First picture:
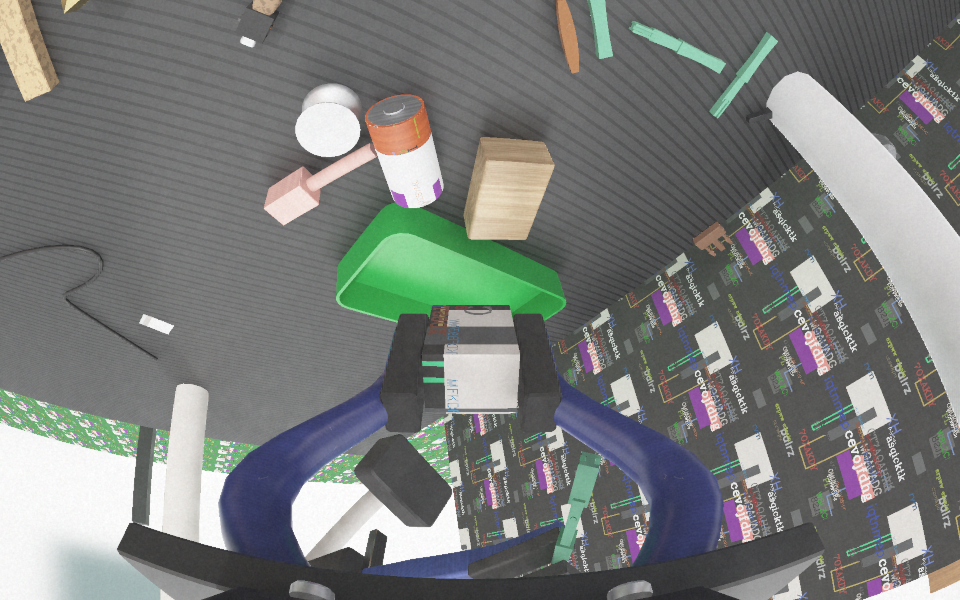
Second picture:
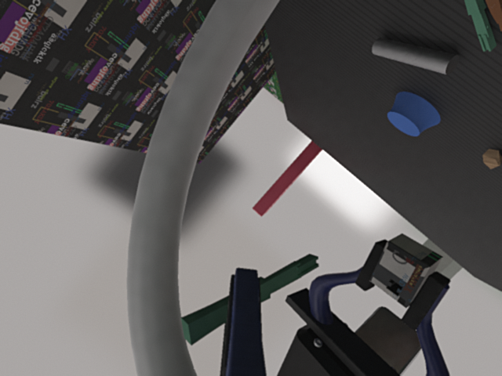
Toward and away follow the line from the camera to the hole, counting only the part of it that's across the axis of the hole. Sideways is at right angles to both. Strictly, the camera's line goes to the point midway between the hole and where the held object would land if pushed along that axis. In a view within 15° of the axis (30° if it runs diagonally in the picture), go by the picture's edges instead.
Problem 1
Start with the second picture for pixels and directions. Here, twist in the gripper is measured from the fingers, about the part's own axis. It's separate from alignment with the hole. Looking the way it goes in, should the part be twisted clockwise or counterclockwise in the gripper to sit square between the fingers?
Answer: It should be twisted clockwise in the gripper.

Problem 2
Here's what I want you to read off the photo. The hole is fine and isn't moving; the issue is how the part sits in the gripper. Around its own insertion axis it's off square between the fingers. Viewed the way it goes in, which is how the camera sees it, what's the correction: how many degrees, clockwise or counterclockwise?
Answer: 21.6 degrees clockwise

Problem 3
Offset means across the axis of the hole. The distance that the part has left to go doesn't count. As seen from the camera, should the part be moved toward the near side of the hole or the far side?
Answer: near

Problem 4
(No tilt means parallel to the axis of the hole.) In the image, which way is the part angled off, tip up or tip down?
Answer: Tip up

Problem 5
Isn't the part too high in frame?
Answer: Yes

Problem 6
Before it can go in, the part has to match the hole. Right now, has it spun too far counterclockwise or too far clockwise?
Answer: counterclockwise

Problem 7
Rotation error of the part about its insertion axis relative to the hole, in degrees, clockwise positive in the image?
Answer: -21.6

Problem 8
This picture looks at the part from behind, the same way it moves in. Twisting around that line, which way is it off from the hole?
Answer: Counterclockwise.
